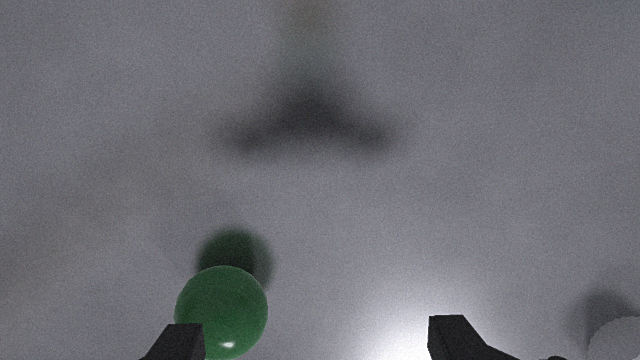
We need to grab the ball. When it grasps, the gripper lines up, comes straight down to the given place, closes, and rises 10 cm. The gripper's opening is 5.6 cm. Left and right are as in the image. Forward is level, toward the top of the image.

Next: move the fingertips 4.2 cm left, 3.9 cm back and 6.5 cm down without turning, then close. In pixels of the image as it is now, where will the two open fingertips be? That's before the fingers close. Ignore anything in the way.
(139, 319) and (278, 315)

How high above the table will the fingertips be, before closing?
2.1 cm

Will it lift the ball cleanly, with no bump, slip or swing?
Yes
